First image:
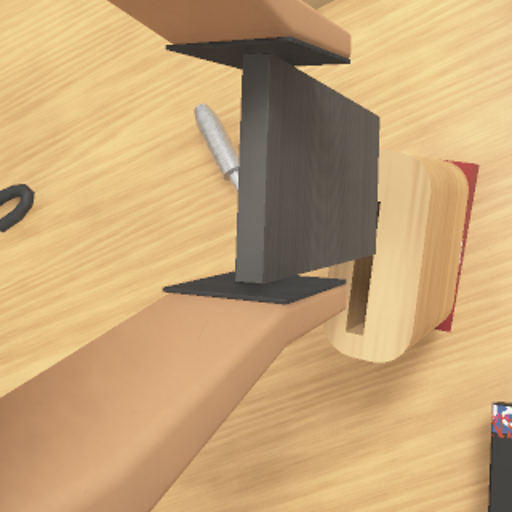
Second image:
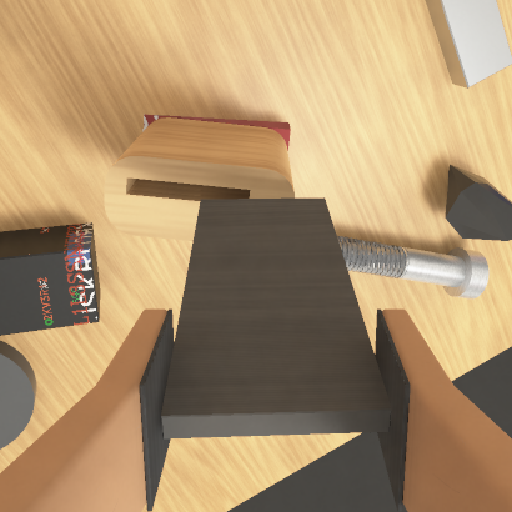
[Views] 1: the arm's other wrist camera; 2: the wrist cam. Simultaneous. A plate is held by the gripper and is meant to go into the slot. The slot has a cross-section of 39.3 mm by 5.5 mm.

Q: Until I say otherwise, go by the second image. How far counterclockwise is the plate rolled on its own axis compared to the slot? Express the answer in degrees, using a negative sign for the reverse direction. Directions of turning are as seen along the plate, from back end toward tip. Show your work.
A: Across its tip, its midline runs from (201, 206) to (324, 204)
Matched to the slot, that would run from (201, 200) to (323, 210)
So it's rolled about 6° counterclockwise
Answer: 6
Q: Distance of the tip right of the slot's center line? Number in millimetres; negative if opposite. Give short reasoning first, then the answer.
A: Tip at (263, 205), slot at (188, 191)
Gap along the axis ≈ 5.2 mm
Pushed straight in, it lands at (263, 200)
Its miss has a component of 75.1 px right
Scale that way ≈ 3.12 px/mm
Offset = 75.1 / 3.12 = 24.1 mm
Answer: 24.1
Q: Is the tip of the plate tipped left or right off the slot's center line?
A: left
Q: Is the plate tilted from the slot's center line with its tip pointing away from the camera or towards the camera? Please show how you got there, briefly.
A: If it were straight, the plate would be seen about 19° from end-on
It's seen about 24° from end-on
Its back end leans 24 - 19 = 5° away from the camera, so its tip points towards the camera
Answer: towards
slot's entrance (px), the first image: (362, 267)
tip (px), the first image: (369, 185)
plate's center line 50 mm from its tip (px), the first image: (321, 178)
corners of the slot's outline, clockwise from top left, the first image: (362, 199), (380, 201), (363, 335), (345, 331)
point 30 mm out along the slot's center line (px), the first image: (328, 278)
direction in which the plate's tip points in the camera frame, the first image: [0.33, 0.04, 0.94]
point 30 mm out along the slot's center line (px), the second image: (174, 225)
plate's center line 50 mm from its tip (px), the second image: (268, 290)
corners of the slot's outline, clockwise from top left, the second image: (126, 177), (250, 189), (248, 205), (126, 194)
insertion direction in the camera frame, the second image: [-0.02, -0.30, 0.95]
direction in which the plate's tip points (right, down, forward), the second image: [-0.04, -0.37, 0.93]
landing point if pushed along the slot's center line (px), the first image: (374, 185)
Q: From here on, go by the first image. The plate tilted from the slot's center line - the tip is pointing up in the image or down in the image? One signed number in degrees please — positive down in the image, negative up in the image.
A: 1
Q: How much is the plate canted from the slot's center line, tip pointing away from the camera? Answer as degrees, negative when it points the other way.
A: 4
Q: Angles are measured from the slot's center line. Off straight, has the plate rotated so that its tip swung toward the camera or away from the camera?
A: Away from the camera
